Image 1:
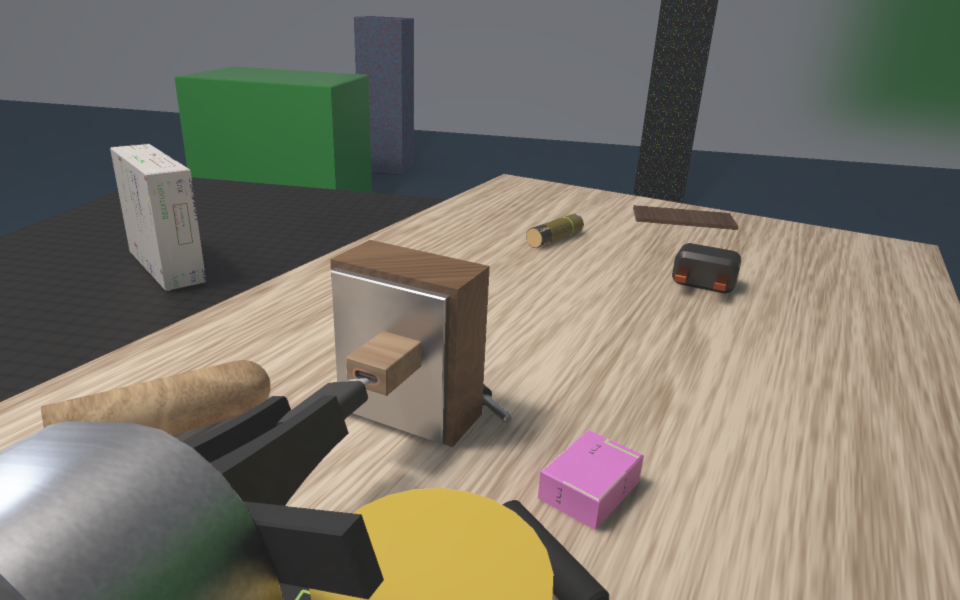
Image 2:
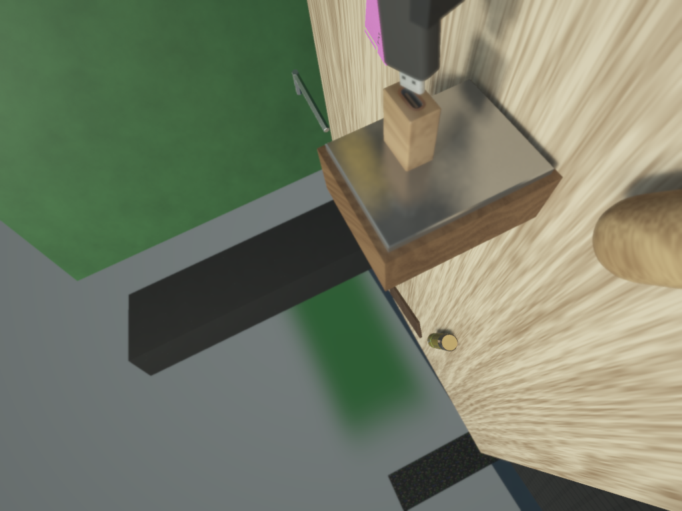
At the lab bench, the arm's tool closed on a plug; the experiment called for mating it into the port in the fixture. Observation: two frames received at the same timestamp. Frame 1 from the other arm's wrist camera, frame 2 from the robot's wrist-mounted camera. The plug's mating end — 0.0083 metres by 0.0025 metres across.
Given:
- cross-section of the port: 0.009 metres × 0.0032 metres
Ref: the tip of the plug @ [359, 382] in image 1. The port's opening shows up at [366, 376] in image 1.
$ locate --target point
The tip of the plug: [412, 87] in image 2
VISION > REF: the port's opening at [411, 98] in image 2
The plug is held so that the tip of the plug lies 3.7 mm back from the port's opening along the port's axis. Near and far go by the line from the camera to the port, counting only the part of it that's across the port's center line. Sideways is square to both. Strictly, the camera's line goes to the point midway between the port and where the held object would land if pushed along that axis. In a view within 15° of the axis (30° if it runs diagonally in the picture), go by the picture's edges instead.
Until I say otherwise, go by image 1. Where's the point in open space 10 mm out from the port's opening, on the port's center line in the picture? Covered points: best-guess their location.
[347, 391]
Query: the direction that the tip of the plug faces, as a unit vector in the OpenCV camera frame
[0.37, -0.31, 0.88]
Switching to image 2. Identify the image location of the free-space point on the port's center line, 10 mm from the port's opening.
[413, 68]
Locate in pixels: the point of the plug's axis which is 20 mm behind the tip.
[409, 16]
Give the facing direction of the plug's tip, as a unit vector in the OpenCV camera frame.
[0.21, 0.44, 0.87]
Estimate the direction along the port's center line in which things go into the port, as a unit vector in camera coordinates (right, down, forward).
[0.12, 0.42, 0.90]
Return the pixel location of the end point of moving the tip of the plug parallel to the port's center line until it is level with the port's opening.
[411, 97]
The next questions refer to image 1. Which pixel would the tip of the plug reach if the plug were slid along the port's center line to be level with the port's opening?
[366, 376]
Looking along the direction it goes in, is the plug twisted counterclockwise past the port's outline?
Yes.
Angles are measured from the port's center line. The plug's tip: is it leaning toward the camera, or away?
away
